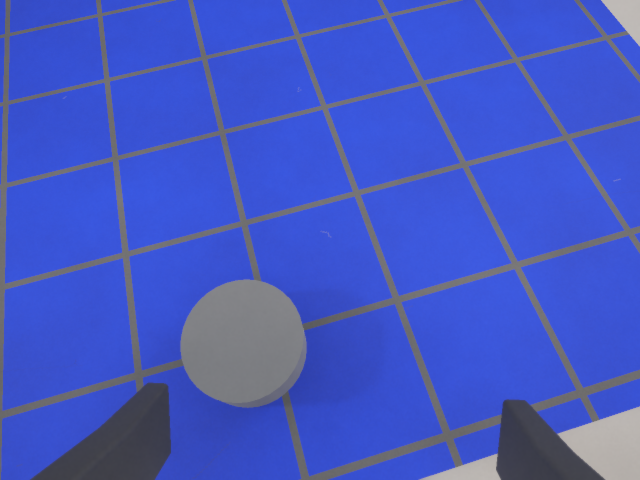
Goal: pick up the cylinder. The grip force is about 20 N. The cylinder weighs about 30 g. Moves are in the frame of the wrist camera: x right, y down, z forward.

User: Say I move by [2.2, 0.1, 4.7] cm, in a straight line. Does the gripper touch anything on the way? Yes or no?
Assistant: Yes

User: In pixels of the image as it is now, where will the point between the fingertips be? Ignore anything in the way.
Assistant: [387, 375]

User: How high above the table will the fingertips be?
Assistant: 1.3 cm

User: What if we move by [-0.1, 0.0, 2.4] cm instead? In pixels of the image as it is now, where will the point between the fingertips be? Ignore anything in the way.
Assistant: [326, 395]

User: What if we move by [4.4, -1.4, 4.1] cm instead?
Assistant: [453, 338]

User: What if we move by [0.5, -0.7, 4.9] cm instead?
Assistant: [341, 353]

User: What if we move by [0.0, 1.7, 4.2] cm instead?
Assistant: [328, 427]

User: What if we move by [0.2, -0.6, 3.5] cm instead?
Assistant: [334, 365]

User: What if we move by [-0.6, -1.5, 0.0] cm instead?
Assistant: [308, 370]

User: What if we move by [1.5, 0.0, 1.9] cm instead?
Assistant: [379, 401]
